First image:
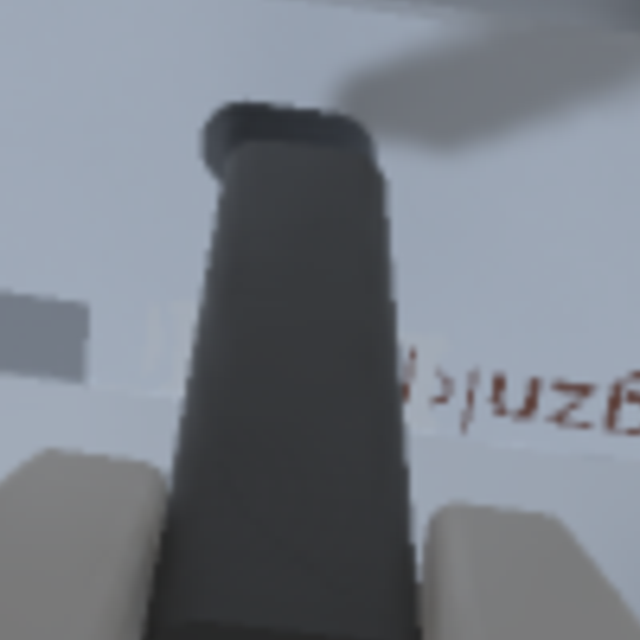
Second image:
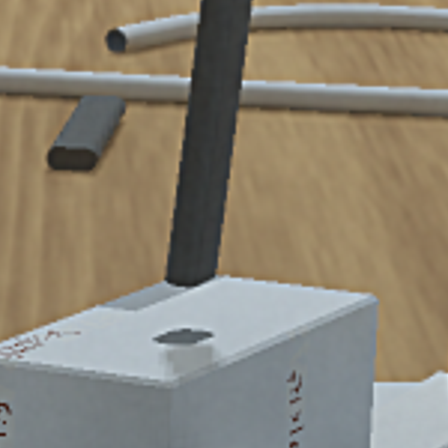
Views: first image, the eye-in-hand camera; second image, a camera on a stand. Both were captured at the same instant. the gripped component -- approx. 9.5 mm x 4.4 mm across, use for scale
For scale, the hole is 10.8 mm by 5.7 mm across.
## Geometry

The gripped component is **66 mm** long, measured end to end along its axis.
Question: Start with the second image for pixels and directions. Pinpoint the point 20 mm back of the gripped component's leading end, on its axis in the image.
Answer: (210, 123)

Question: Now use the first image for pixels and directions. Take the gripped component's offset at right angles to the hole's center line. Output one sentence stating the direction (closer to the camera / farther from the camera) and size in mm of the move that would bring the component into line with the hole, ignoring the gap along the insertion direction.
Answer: Move it 1.3 mm farther from the camera.

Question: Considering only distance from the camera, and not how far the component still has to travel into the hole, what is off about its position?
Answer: It is too close to the camera

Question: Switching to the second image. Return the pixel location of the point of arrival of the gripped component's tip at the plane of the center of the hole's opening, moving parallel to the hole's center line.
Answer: (187, 340)

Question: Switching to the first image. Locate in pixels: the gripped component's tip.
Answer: (304, 182)

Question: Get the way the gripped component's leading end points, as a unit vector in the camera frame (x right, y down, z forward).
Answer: [0.01, -0.42, 0.91]

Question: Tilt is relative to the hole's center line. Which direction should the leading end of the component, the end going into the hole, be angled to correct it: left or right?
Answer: right

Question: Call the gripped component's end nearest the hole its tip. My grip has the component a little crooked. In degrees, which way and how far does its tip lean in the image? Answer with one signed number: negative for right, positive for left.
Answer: 2°

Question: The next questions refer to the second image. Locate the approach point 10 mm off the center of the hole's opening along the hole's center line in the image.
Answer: (187, 258)

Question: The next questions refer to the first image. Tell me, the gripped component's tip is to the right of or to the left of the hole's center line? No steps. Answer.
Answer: Right

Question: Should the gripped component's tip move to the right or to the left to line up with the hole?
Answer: Left

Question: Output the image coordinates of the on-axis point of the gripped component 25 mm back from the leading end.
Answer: (298, 312)

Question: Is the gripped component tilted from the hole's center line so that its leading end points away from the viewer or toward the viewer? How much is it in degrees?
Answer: Away, 7°

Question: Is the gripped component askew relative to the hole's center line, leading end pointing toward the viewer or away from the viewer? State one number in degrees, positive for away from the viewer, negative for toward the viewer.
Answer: 7

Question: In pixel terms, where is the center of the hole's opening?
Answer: (288, 152)

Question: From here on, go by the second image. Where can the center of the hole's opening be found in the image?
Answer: (183, 337)

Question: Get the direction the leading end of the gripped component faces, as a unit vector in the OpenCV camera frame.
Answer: [-0.10, 0.95, 0.31]

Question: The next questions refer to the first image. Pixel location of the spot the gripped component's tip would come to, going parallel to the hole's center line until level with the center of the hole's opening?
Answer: (314, 137)

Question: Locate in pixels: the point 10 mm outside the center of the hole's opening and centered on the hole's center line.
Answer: (273, 211)

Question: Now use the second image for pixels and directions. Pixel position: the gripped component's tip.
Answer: (190, 277)

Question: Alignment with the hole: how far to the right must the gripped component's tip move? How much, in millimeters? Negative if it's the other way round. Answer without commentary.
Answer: -0.5
